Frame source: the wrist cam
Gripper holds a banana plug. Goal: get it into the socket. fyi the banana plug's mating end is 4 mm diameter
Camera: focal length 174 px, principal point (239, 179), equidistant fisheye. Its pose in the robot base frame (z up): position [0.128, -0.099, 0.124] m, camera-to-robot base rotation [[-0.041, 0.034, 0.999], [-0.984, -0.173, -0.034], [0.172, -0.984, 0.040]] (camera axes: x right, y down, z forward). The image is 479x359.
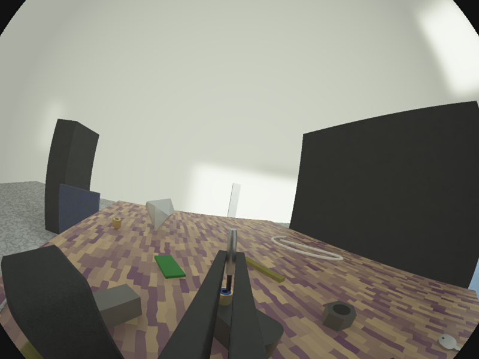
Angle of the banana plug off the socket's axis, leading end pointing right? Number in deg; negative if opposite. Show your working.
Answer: Leading end at (228, 290)
50 mm back along its center line: (232, 234)
If it were straight, that would be at (239, 234)
The difference has a component of 6.1 px left
At about 1.41 px/mm, that's 6.1 / 1.41 = 4.3 mm
Its top leans asin(4.3 / 50) = 5° that way, so its leading end points right
So: 5
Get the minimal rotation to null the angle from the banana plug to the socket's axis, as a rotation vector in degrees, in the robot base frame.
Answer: [5, 4, 0]
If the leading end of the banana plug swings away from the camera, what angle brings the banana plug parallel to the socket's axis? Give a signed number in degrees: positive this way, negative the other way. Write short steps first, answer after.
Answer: If it were straight, the banana plug would be seen about 56° from end-on
It's seen about 52° from end-on
Its top leans 56 - 52 = 4° closer to the camera, so its leading end points farther from the camera
So: -4
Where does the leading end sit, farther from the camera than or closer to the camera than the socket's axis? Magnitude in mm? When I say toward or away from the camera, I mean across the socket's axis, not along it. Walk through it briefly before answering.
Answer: Leading end at (228, 290), socket at (224, 291)
Gap along the axis ≈ 2.2 mm
Pushed straight in, it lands at (228, 292)
Its miss has a component of 0.6 px closer to the camera
Scale that way ≈ 0.66 px/mm
Offset = 0.6 / 0.66 = 0.9 mm
So: closer, 0.9 mm
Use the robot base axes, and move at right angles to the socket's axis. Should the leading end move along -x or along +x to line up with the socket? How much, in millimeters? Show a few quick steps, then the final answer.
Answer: Move right ≈ -2.6 mm, along [-0.08, -1.00, 0.00]
Move farther from the camera ≈ 0.9 mm, along [1.00, -0.08, 0.00]
x: -2.6 × -0.08 + 0.9 × 1.0 = 1.1 mm
So: +x, 1.1 mm
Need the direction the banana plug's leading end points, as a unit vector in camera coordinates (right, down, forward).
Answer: [-0.08, 1.00, 0.03]
